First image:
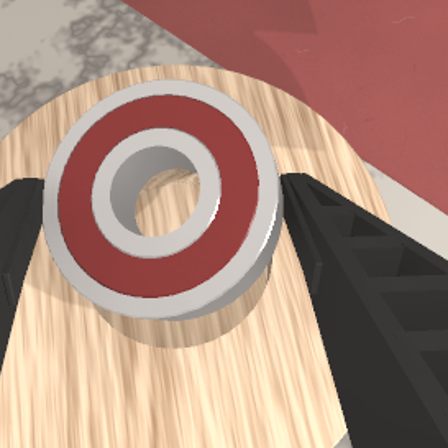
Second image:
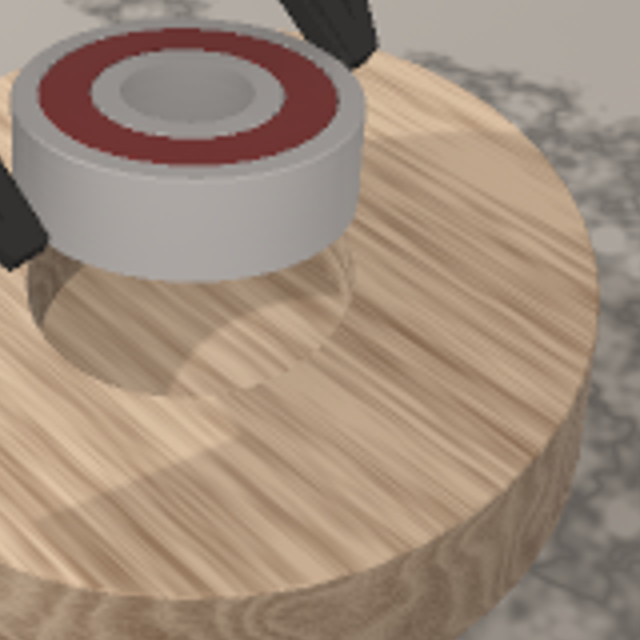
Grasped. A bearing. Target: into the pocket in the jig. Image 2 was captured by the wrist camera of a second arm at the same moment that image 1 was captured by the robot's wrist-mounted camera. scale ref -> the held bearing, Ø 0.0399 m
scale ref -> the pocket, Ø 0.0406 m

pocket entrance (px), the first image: (176, 247)
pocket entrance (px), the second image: (189, 269)
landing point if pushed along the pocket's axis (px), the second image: (193, 283)
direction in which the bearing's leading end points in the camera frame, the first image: [0.20, 0.29, 0.94]
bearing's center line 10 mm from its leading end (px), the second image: (187, 109)
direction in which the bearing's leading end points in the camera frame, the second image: [0.00, 0.88, 0.48]
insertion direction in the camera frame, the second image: [0.09, 0.75, 0.65]
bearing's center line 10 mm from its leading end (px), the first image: (158, 194)
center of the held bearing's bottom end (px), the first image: (174, 208)
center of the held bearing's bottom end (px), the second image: (185, 186)
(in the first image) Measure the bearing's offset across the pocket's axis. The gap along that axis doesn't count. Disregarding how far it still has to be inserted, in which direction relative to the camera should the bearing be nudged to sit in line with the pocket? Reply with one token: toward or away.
toward
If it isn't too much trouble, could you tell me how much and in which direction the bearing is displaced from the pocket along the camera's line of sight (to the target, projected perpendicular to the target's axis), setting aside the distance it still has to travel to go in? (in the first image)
2 mm away from the camera
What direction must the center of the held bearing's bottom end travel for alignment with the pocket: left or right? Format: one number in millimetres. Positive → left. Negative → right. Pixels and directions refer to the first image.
1
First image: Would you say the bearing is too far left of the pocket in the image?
No
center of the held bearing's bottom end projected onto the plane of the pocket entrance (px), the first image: (180, 237)
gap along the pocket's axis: 16 mm
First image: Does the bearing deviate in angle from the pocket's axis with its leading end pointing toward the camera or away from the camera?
away
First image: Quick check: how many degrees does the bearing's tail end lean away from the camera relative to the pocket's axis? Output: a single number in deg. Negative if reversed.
-5
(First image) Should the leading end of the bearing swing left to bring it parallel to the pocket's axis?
yes
